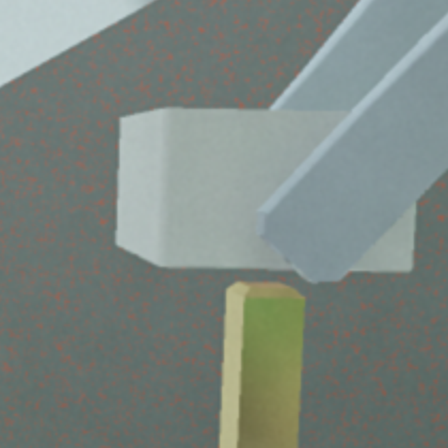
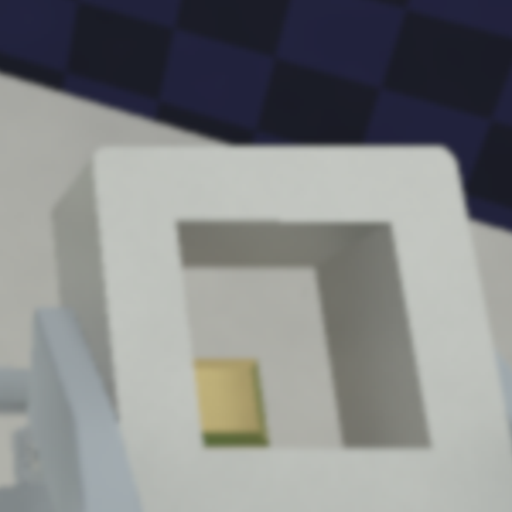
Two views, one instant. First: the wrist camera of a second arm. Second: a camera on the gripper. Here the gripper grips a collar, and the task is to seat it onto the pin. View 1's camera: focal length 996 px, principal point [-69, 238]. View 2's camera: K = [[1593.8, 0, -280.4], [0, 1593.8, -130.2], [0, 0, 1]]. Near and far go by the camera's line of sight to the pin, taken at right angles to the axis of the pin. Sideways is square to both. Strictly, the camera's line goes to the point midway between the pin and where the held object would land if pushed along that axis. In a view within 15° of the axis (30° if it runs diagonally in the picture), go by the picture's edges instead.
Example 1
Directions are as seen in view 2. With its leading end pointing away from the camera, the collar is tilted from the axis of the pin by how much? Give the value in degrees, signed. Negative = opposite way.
0
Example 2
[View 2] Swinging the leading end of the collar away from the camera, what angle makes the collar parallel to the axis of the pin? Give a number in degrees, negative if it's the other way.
0
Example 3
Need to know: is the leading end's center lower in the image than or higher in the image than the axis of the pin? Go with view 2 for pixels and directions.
higher
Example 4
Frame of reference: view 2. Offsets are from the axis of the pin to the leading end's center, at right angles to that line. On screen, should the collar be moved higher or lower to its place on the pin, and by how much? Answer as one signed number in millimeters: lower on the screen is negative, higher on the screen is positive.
-2.2 mm
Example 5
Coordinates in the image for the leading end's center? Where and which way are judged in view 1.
[248, 257]
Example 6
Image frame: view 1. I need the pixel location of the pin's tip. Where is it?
[265, 285]
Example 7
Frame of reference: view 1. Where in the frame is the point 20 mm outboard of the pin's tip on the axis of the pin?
[272, 134]
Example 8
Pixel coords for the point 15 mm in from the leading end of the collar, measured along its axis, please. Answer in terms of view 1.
[253, 144]
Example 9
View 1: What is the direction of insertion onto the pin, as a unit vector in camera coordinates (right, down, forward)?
[-0.02, 1.00, 0.08]
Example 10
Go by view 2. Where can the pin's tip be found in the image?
[224, 400]
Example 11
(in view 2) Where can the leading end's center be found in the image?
[232, 366]
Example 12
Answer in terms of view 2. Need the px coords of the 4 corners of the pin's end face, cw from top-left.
[190, 368], [250, 368], [259, 432], [198, 432]
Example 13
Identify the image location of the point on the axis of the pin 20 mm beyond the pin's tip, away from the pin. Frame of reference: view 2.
[295, 367]
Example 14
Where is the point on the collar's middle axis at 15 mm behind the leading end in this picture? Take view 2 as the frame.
[285, 339]
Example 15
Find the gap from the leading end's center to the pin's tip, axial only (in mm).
3.7 mm
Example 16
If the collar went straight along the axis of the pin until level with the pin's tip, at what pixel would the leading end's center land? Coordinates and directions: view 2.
[220, 372]
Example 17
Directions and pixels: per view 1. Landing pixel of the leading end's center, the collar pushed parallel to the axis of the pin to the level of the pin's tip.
[247, 284]
